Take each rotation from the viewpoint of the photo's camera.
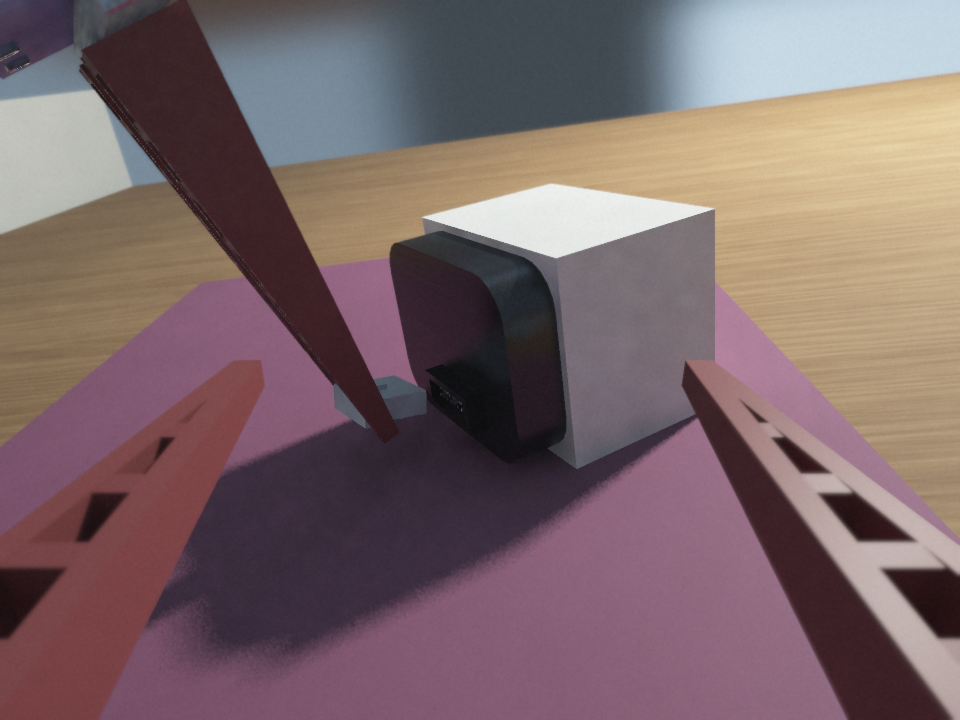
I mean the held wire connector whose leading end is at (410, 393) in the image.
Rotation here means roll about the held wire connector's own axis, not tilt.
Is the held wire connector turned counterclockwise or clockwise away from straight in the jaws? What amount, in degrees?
6 degrees counterclockwise
